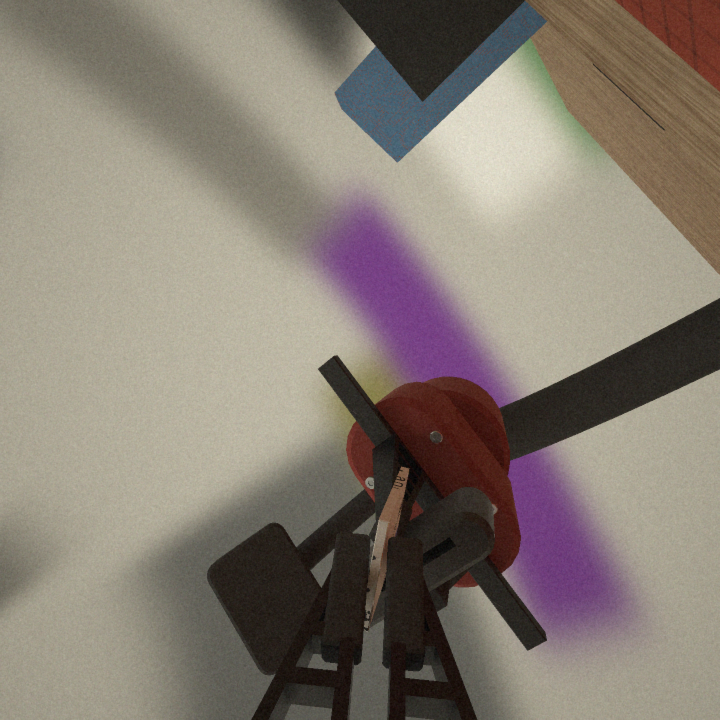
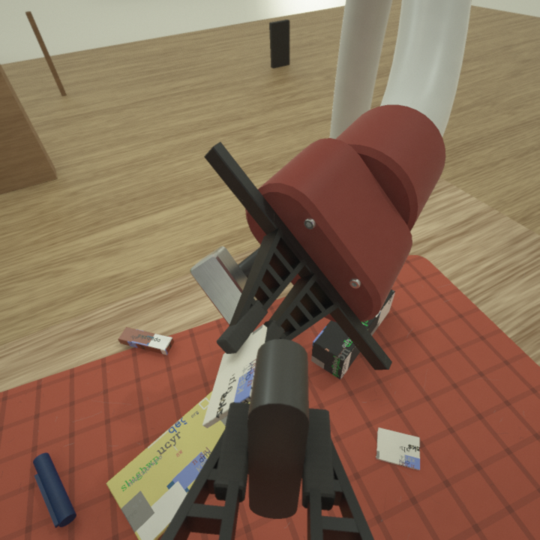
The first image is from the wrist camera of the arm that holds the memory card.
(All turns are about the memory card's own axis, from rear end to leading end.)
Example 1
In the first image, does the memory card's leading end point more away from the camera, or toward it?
away

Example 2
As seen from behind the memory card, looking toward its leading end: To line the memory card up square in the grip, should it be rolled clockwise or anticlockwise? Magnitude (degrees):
anticlockwise, 7°
